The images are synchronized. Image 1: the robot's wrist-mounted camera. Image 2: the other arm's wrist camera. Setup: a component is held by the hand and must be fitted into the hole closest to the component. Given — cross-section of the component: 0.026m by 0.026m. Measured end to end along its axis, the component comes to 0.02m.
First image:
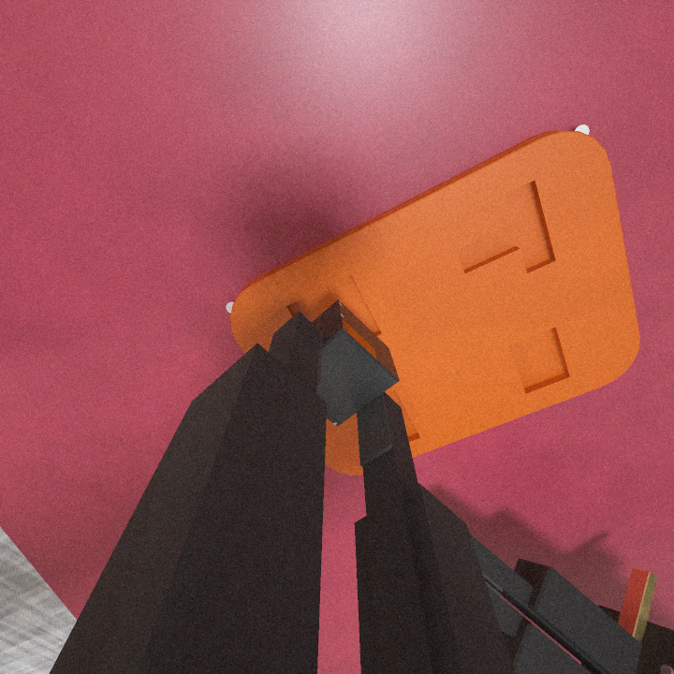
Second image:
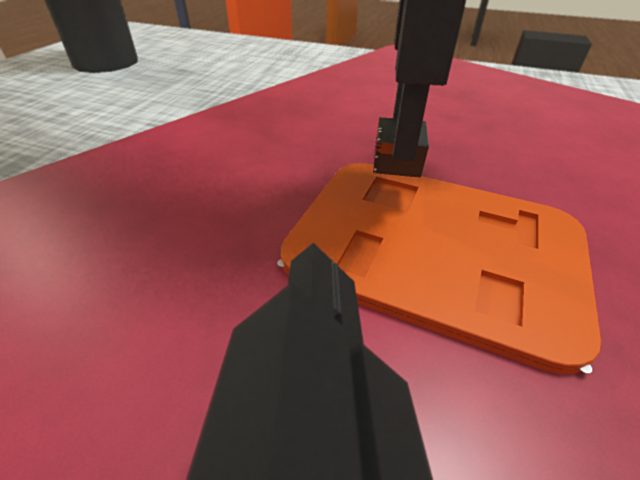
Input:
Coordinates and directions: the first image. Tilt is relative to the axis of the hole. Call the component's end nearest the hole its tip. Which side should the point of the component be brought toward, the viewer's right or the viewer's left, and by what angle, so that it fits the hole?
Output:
The viewer's right, 3°
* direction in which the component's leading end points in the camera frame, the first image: [-0.06, -0.50, 0.86]
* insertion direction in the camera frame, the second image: [-0.01, 0.73, 0.68]
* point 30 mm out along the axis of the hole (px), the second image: [399, 148]
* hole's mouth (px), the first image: [335, 320]
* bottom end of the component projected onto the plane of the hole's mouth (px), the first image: [335, 320]
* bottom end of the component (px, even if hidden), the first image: [335, 346]

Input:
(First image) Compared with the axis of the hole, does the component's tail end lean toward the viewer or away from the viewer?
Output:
away

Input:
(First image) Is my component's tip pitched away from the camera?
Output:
No.
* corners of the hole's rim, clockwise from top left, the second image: [376, 176], [418, 186], [407, 211], [362, 199]
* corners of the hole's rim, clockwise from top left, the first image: [286, 306], [351, 274], [382, 333], [320, 361]
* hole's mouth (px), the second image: [391, 193]
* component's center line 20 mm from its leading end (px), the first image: [340, 381]
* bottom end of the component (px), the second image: [396, 162]
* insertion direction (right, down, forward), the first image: [-0.02, -0.48, 0.88]
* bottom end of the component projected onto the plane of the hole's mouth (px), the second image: [391, 193]

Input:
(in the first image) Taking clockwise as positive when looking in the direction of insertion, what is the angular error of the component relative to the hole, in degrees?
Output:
-16°
